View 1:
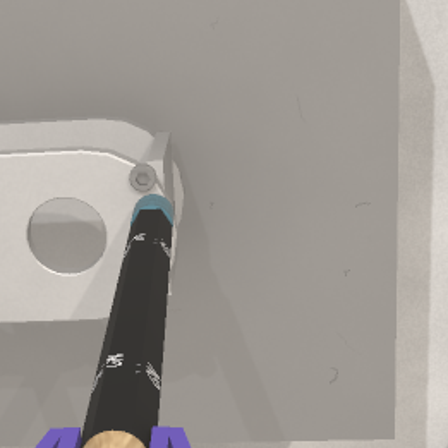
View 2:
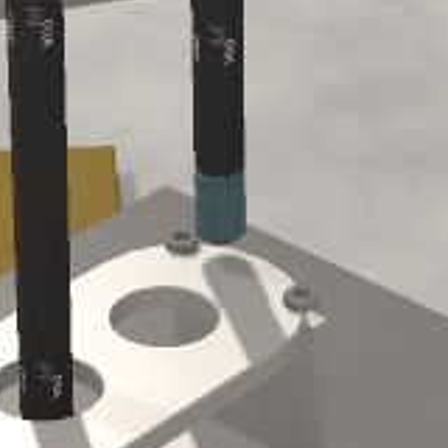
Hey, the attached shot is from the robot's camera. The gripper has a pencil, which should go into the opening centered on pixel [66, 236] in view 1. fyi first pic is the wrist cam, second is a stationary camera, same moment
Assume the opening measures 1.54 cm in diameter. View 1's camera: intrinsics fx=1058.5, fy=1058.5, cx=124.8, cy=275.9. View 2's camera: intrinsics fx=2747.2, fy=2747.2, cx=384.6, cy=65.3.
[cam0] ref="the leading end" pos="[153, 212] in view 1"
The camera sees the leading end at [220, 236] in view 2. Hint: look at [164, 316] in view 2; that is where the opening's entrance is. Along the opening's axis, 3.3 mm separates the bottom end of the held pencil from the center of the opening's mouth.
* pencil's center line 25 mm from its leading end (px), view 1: [148, 247]
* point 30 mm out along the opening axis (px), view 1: [39, 293]
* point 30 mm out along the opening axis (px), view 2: [163, 131]
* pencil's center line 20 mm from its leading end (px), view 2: [218, 112]
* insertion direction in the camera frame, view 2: [-0.03, 0.88, 0.47]
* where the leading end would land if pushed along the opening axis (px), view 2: [220, 255]
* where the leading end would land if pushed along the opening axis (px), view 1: [154, 207]
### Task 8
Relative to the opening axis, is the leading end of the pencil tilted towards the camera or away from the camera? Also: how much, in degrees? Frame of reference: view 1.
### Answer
4.3 deg away
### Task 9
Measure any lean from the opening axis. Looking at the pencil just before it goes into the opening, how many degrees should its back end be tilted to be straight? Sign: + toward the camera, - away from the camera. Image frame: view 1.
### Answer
-4.3°
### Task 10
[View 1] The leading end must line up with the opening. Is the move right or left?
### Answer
left
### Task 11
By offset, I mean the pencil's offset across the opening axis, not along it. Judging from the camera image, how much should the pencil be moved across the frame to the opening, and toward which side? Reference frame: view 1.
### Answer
13.7 mm toward the left
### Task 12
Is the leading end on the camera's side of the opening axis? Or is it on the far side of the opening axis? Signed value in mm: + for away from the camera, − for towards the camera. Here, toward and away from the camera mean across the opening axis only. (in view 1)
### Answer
-11.7
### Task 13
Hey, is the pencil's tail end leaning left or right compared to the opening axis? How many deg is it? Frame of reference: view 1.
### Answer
0.7 deg right
